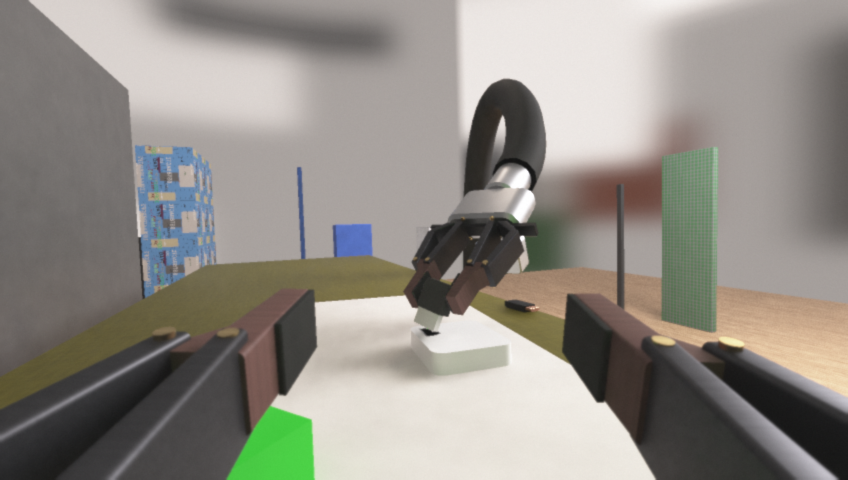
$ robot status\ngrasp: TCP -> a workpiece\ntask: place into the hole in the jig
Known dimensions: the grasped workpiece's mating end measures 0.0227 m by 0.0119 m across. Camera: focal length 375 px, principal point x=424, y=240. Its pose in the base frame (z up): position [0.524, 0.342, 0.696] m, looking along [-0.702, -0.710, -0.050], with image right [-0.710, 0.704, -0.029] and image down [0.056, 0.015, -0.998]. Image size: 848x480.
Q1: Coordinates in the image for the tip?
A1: x=426, y=326
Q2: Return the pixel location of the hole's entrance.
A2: x=430, y=331
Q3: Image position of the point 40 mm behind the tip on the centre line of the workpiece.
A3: x=442, y=283
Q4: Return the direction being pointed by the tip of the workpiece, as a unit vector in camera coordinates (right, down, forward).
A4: [-0.34, 0.94, -0.06]
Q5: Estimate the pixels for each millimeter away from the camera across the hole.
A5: 0.3
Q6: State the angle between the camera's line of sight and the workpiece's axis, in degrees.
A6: 81°
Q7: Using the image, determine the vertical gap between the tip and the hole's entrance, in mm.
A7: 5.4 mm
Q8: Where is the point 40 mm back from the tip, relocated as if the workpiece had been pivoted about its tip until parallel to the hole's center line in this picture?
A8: x=425, y=281
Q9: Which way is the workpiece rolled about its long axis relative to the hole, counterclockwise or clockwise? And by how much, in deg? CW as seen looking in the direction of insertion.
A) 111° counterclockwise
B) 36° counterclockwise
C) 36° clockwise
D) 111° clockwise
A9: B
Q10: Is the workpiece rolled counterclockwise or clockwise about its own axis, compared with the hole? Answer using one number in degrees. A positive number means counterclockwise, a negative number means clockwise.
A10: 36
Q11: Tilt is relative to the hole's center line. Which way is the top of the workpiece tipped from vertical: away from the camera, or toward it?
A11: away
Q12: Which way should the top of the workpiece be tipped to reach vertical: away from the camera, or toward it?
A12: toward
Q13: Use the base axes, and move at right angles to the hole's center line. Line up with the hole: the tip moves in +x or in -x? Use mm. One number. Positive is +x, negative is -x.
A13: -4.7
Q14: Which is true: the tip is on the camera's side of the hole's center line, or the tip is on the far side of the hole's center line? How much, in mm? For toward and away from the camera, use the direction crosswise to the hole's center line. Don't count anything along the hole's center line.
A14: Unclear from this view: somewhere between 13.0 mm to the camera's side and 0.0 mm. A closer look or another angle would help.
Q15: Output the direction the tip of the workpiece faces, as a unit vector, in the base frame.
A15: [0.33, -0.18, -0.93]
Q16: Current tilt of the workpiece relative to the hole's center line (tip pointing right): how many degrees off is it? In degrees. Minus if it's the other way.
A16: -21
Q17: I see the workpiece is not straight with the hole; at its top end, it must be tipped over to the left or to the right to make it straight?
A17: It must be tipped to the left.
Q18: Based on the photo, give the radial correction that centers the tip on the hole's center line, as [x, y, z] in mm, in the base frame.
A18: [-4.7, -0.7, 0.0]
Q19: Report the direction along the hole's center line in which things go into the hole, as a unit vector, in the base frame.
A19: [0.00, 0.00, -1.00]
